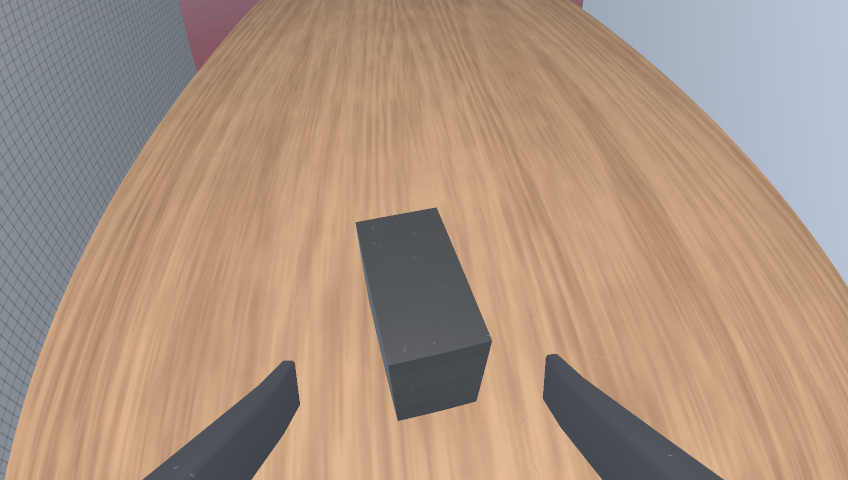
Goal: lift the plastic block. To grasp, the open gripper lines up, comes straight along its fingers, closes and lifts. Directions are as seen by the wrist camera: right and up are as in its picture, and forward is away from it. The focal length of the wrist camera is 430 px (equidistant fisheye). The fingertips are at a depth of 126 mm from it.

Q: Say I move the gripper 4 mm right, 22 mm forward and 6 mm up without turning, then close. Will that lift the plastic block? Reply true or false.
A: false

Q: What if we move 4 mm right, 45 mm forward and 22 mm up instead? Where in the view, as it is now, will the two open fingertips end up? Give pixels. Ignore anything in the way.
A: (335, 296) and (525, 291)

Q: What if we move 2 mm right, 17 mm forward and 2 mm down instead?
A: (316, 375) and (537, 369)

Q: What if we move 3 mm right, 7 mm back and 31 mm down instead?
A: (308, 479) and (551, 472)

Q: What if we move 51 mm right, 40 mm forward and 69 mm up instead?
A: (454, 178) and (633, 179)
